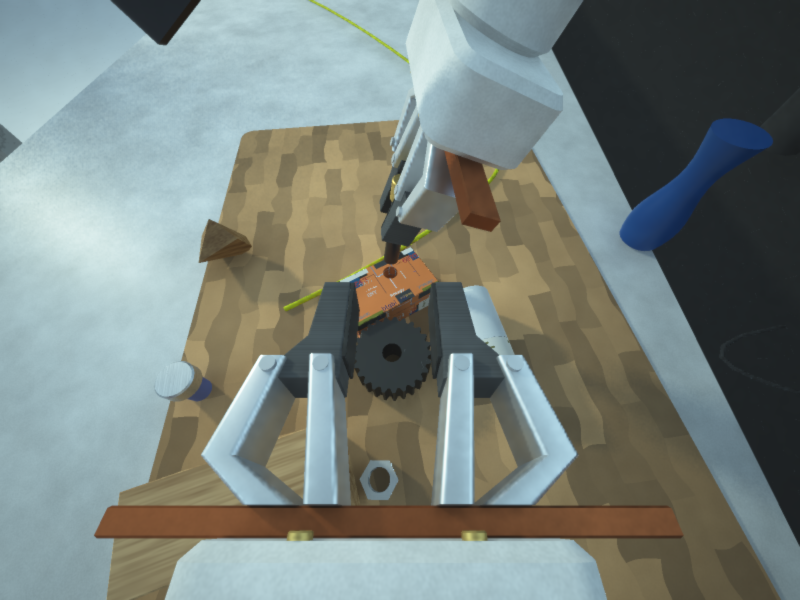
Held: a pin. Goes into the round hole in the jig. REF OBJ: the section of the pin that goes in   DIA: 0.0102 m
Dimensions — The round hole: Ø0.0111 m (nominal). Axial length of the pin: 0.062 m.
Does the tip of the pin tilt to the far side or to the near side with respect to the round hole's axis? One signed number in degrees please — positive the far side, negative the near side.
-3

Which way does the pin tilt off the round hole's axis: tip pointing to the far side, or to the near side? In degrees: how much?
3 degrees to the near side

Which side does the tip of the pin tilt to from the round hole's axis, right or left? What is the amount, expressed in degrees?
9 degrees left

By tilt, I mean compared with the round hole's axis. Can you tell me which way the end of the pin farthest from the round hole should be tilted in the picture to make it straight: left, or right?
Left
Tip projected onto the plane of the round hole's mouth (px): [391, 272]
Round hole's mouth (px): [390, 272]

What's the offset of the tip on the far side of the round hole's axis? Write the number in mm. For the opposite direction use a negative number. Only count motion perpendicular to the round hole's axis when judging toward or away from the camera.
0
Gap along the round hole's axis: 17 mm
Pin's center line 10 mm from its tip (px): [392, 249]
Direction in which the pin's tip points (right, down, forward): [-0.14, 0.55, 0.83]
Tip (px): [390, 259]
